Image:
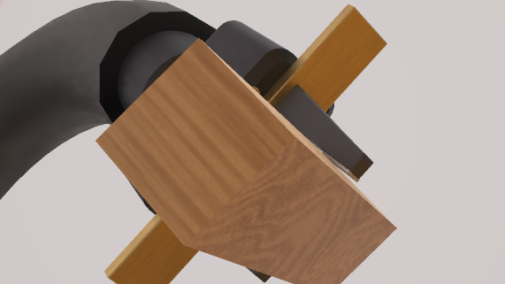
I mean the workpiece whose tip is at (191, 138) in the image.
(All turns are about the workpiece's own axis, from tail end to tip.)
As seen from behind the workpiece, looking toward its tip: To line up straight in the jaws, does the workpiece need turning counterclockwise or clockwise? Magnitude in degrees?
4.1 deg clockwise
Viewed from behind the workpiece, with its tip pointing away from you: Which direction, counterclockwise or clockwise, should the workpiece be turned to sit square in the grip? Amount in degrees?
4.1 deg clockwise
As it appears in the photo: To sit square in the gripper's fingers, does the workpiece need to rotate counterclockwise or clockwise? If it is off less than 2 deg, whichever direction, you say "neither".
Counterclockwise
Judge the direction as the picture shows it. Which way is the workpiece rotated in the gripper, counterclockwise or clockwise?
Clockwise
